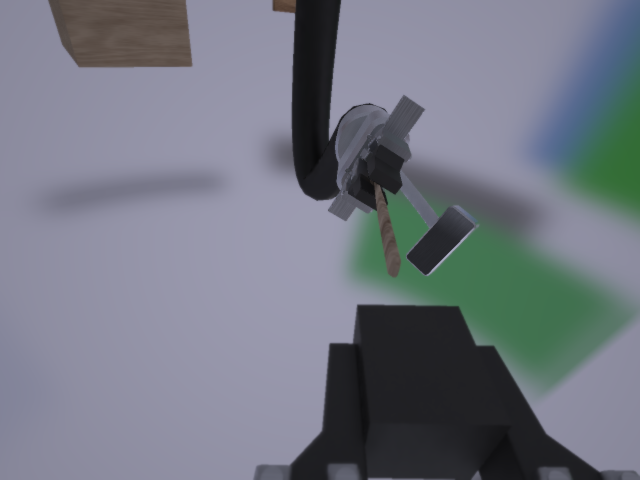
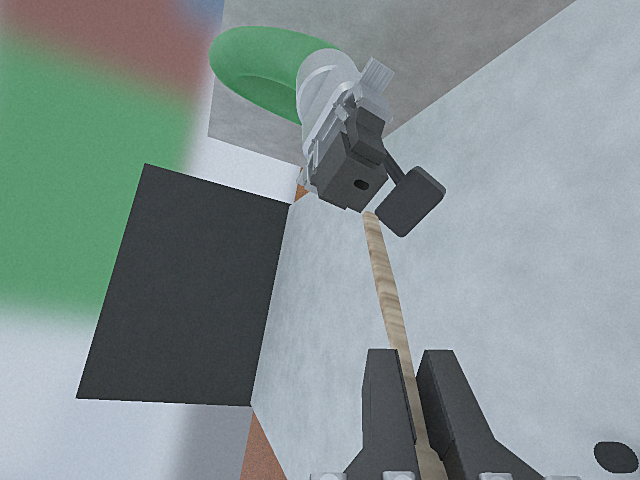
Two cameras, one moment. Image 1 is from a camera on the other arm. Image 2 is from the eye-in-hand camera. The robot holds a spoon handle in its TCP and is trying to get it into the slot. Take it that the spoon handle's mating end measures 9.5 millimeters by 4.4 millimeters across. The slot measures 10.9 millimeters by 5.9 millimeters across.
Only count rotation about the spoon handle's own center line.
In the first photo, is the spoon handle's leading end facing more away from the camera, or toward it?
toward
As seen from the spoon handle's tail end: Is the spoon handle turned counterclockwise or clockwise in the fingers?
clockwise
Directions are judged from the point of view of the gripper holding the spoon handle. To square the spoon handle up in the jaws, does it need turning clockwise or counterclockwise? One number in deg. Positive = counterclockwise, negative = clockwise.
21.5
